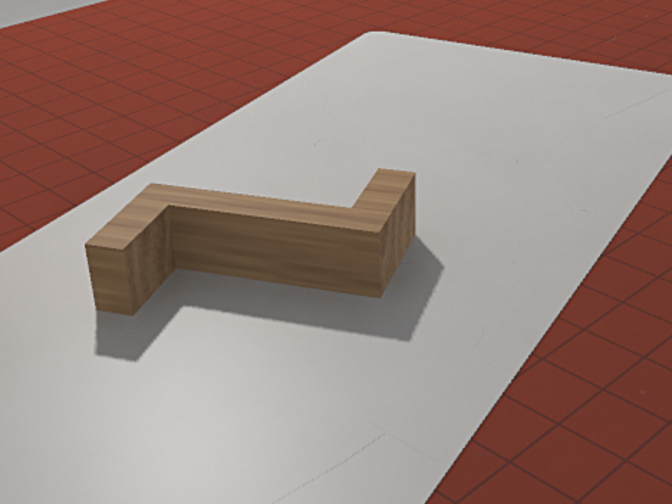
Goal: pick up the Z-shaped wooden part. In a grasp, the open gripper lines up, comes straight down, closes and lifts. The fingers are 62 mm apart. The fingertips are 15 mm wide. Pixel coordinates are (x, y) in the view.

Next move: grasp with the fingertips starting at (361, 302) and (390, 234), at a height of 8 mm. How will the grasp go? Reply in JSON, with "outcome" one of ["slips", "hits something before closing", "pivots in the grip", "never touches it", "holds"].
{"outcome": "hits something before closing"}
